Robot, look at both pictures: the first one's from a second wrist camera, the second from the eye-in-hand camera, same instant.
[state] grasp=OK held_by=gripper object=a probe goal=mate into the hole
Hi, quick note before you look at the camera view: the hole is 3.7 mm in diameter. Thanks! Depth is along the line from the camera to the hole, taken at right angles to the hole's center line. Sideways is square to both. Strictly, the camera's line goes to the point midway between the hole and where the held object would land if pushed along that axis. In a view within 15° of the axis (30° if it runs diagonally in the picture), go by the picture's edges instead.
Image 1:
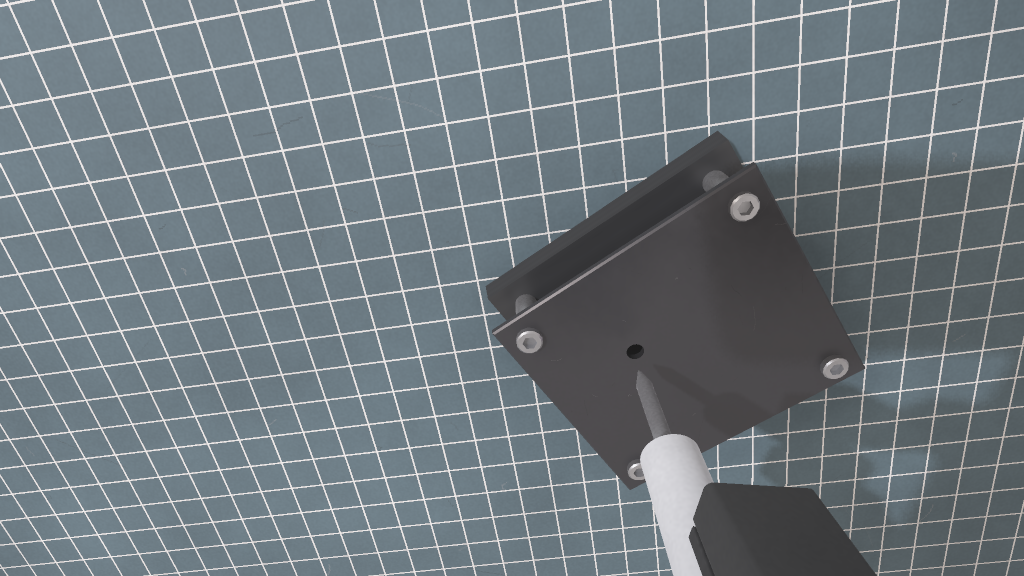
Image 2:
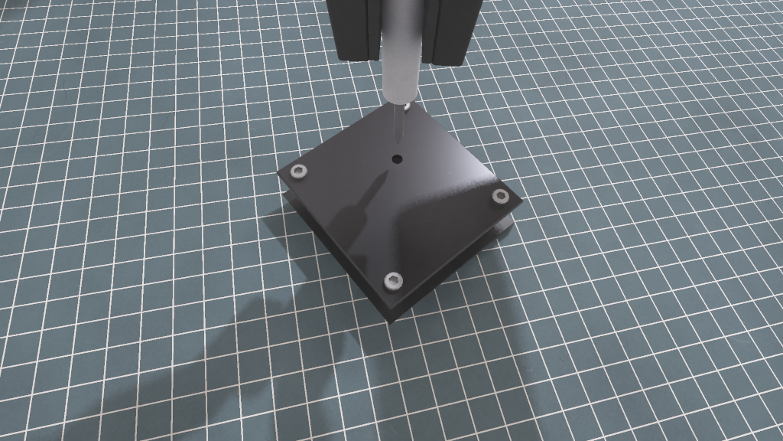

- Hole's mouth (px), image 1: [635, 351]
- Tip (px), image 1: [639, 371]
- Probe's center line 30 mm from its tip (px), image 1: [681, 487]
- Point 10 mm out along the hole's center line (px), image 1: [646, 380]
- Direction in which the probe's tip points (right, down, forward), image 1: [-0.01, -0.46, 0.89]
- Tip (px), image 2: [397, 144]
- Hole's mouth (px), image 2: [397, 159]
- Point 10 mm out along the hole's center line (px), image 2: [398, 140]
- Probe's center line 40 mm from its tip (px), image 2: [401, 41]
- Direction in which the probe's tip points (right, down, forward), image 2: [-0.01, 0.46, 0.89]
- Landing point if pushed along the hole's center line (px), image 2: [397, 157]
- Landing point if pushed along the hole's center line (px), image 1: [631, 351]
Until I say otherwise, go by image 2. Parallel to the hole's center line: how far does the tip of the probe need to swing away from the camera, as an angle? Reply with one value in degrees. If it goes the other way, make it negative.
1
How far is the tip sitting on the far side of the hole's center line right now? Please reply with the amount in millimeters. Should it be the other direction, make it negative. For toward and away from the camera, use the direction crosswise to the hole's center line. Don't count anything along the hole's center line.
0.8
